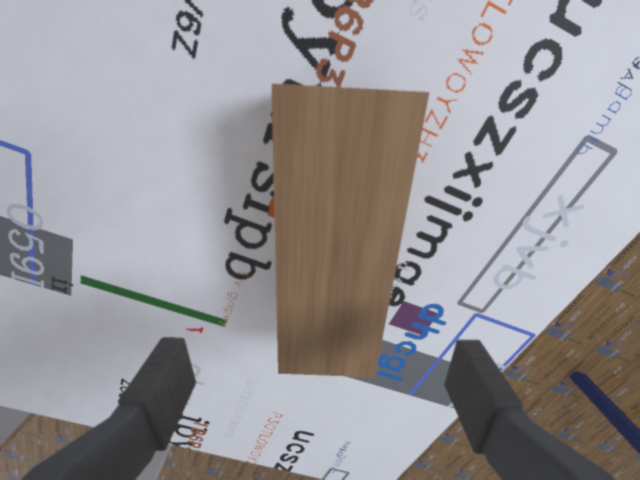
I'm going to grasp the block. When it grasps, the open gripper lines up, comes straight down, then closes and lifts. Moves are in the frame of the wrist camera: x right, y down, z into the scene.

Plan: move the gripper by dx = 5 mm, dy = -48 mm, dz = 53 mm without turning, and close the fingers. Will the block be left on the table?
No

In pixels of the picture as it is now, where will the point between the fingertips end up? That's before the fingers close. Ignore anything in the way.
(329, 235)
